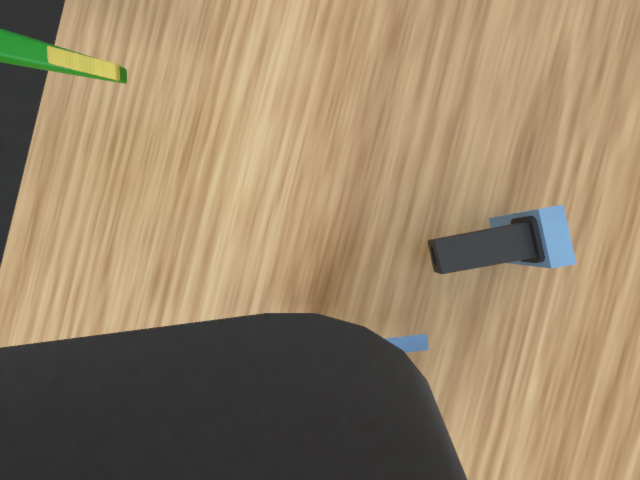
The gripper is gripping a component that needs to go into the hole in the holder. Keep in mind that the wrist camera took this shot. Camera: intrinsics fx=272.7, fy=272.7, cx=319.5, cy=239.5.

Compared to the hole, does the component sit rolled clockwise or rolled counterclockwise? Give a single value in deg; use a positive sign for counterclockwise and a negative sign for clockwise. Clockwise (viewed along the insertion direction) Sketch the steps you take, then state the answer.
Across its leading end, its midline runs from [426, 334] to [427, 349]
Matched to the hole, that would run from [425, 332] to [428, 351]
So it's rolled about 22° clockwise
Answer: -22
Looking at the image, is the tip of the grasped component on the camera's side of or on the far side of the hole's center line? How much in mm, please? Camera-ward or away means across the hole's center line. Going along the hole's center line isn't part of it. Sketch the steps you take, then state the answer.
Leading end at [426, 342], hole at [433, 256]
Gap along the axis ≈ 8.3 mm
Pushed straight in, it lands at [448, 338]
Its miss has a component of 8.5 px away from the camera
Scale that way ≈ 0.75 px/mm
Offset = 8.5 / 0.75 = 11.3 mm
Answer: Far side, 11.3 mm
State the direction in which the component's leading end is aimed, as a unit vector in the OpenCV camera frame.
[0.98, -0.15, -0.09]
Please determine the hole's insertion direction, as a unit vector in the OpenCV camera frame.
[0.98, -0.19, -0.09]
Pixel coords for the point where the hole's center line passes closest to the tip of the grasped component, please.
[412, 260]
